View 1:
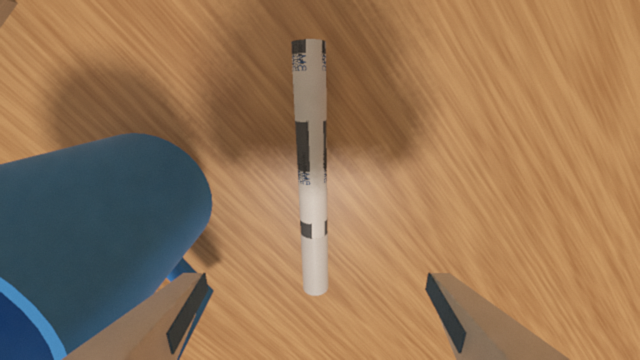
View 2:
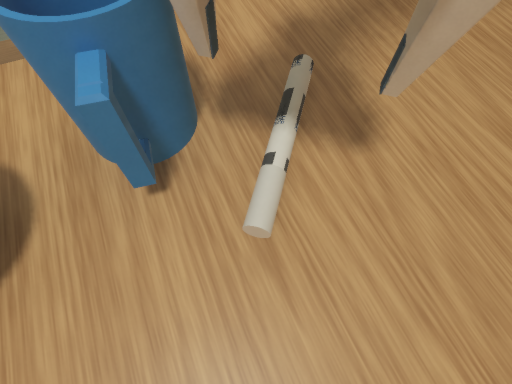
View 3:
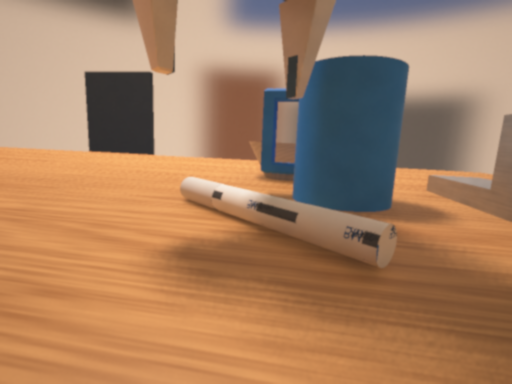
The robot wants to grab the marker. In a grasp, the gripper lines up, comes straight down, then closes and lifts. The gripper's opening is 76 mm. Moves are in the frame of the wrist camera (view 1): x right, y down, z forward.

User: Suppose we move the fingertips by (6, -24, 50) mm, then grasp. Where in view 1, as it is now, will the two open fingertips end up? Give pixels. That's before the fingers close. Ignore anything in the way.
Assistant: (257, 199) and (399, 200)

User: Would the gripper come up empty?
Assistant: Yes.
